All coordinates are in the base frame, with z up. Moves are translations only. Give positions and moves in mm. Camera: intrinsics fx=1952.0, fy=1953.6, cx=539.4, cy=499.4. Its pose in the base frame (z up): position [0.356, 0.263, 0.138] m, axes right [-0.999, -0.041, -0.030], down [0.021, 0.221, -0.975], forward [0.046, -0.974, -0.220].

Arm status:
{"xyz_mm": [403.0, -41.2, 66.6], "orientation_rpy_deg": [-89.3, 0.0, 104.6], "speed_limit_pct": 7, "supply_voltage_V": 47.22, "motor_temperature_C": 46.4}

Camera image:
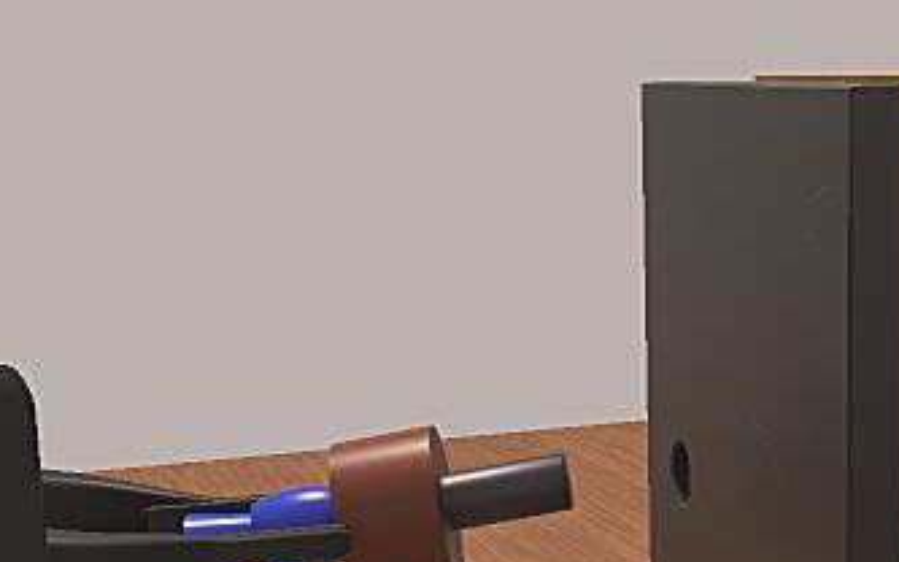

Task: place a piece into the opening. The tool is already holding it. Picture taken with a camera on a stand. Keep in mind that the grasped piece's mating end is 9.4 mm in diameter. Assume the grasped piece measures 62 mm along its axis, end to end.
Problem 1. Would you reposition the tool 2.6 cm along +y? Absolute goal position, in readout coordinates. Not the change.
[403.0, -15.2, 66.6]
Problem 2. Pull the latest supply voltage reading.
47.22 V
